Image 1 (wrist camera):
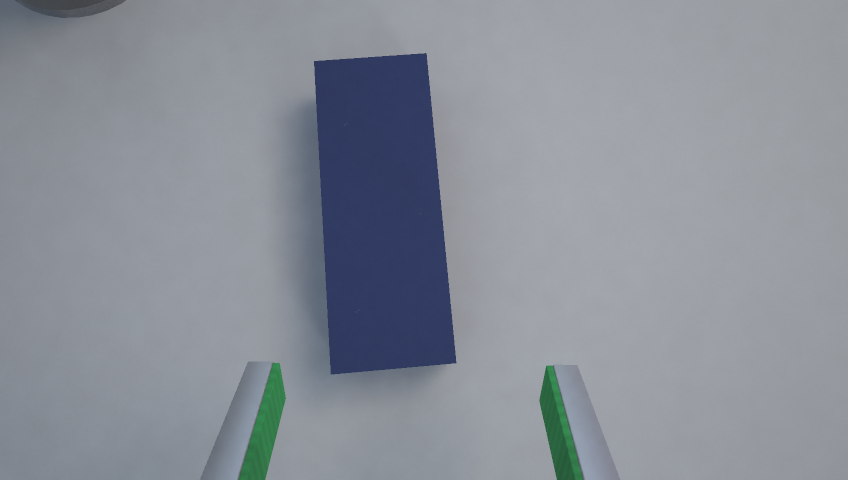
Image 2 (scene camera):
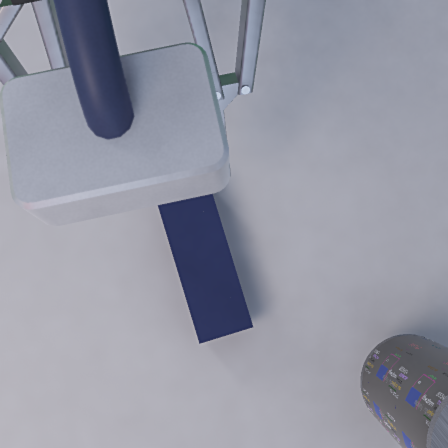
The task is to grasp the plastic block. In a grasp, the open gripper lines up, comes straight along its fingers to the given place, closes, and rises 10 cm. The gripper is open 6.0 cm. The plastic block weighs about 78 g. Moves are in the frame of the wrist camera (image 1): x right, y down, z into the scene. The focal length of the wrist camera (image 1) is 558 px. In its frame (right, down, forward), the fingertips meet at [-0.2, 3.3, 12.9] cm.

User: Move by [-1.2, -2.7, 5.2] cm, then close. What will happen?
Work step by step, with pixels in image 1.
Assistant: Open fingertips: [285, 256] and [470, 258]
Their height above the table: 1.0 cm
Way in: clear.
The fingers overlap it by 2.5 cm from their tips.
Width at the pads: 3.7 cm
Once gripped, the pads press on it head-on.
Weight: about 78 g
Center of mass: [383, 213]
The pads can hold that.
Answer: It's held firmly, and lifts cleanly.

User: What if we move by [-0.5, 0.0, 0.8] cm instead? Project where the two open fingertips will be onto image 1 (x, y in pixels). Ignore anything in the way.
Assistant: [272, 371] and [515, 374]

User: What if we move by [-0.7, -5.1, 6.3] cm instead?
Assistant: [310, 186] and [484, 189]
